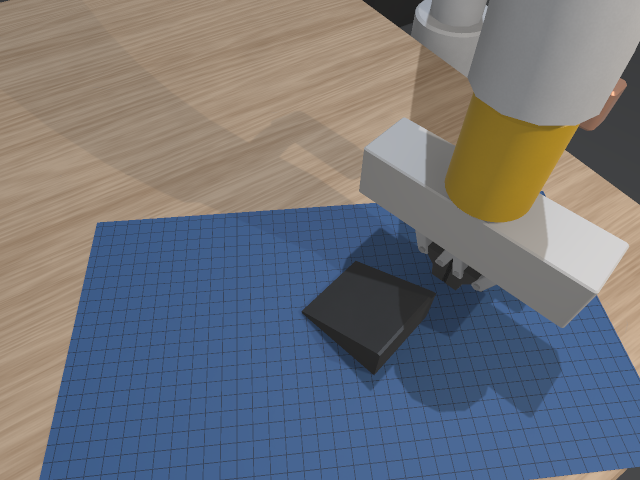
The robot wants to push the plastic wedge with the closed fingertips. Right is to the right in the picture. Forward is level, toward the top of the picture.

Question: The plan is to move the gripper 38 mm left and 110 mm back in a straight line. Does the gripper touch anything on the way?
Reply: Yes
